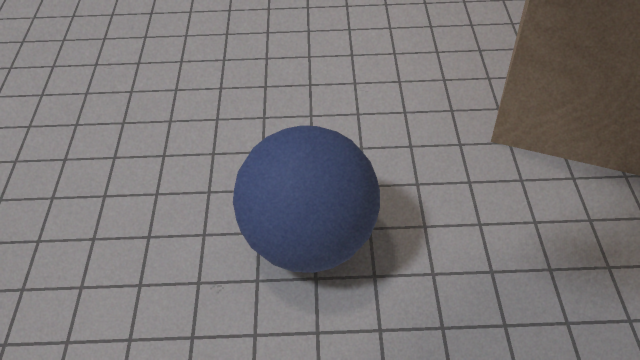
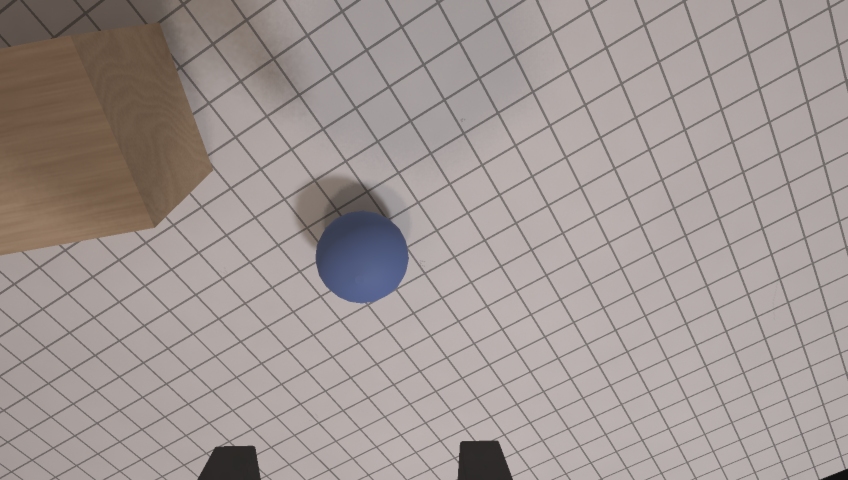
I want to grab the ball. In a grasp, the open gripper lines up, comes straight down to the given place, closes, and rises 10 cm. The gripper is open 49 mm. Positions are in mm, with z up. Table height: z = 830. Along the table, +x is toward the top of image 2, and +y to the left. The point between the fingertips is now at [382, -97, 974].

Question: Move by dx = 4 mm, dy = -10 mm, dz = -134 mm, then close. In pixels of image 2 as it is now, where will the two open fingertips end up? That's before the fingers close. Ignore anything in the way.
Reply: [348, 226] and [451, 226]

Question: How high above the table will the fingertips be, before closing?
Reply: 10 mm

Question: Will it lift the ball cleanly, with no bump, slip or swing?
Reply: No

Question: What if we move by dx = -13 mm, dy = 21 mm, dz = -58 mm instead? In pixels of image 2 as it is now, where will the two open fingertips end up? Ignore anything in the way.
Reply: [242, 360] and [382, 358]
